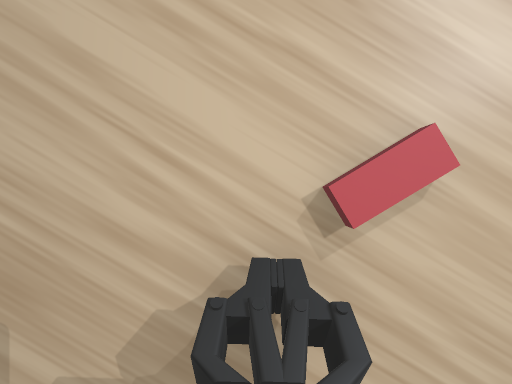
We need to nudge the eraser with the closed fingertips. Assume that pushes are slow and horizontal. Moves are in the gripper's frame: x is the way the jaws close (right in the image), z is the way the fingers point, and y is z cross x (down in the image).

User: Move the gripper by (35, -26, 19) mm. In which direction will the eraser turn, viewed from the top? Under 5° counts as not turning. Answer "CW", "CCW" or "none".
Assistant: none
